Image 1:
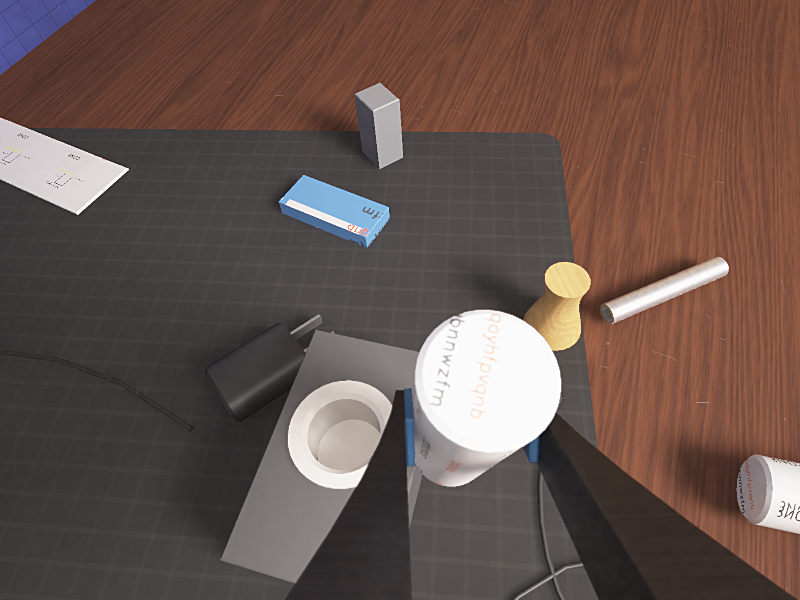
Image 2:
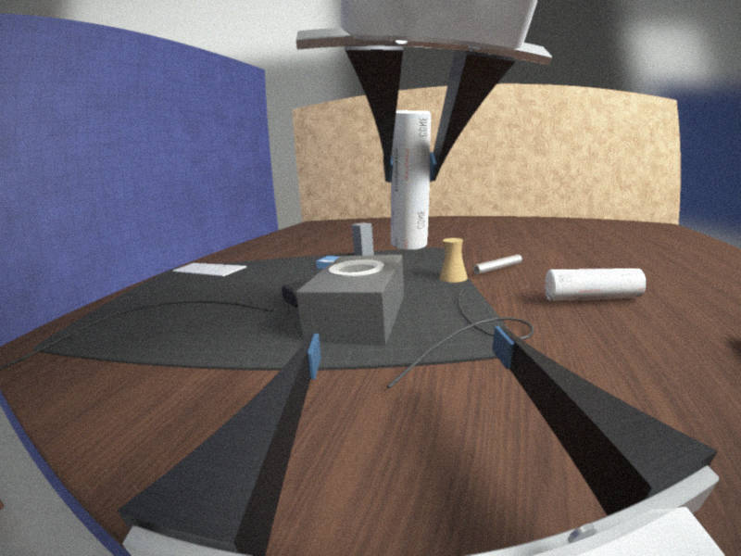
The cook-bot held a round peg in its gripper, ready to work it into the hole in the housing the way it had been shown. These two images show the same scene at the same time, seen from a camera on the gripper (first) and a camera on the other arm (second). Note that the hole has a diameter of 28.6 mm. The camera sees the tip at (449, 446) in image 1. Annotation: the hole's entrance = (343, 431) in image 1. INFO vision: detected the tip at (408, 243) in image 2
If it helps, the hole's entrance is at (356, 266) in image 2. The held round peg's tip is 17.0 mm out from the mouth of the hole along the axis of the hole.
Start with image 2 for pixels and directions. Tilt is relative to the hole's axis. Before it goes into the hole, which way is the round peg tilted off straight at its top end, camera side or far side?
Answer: Camera side
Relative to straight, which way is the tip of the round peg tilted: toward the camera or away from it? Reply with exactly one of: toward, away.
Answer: away
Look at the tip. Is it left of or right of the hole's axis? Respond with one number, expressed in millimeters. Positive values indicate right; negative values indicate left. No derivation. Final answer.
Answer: 40.5
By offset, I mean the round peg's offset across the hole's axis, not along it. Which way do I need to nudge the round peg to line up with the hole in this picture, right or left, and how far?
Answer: Left, 40.5 mm
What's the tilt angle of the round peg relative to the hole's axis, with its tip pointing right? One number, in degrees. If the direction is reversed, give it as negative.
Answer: -3
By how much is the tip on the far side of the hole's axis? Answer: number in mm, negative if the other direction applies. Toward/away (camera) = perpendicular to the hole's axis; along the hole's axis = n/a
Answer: -9.8
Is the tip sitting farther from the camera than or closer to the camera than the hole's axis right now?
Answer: closer
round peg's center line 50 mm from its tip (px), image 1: (464, 419)
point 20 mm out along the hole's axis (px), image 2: (354, 241)
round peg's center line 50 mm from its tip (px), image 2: (410, 176)
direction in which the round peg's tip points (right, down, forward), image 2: [0.02, 0.88, 0.47]
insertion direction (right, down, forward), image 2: [0.08, 0.95, 0.29]
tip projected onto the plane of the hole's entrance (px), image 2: (409, 266)
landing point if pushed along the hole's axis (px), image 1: (448, 461)
